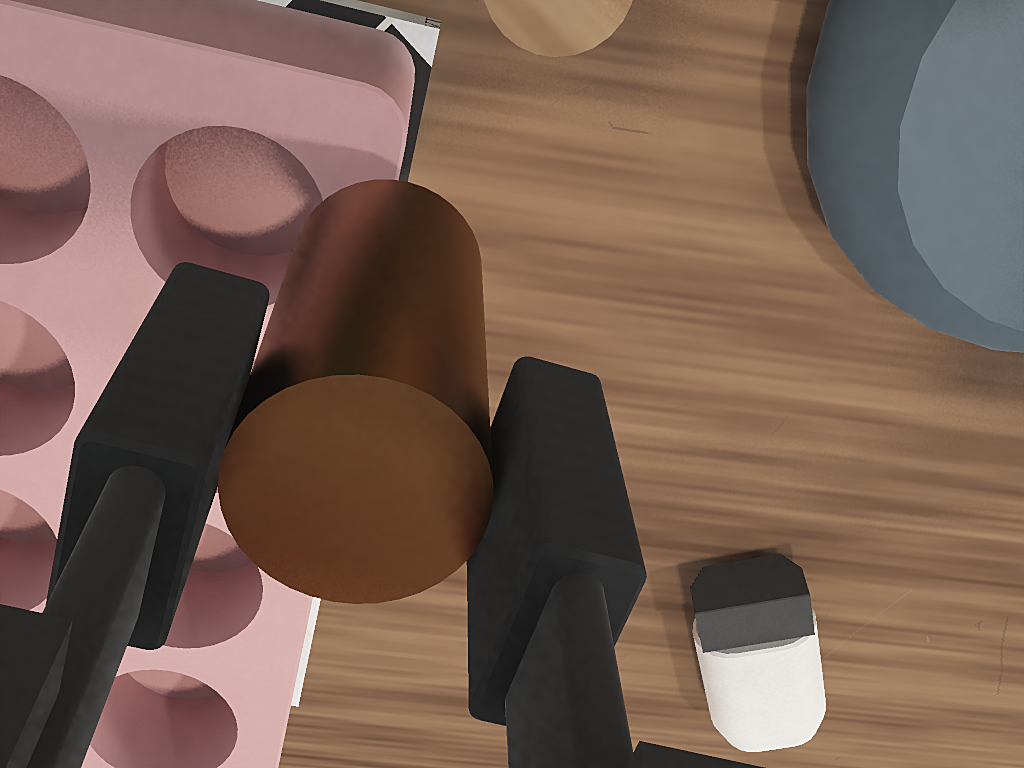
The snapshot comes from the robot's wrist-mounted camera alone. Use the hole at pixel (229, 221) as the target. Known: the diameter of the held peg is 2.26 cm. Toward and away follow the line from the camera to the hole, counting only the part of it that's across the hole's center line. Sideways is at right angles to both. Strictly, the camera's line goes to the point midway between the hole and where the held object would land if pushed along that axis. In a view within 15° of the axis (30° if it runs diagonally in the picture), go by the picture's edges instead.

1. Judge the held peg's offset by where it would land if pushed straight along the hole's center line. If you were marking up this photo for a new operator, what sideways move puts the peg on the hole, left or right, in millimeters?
Left, 20 mm
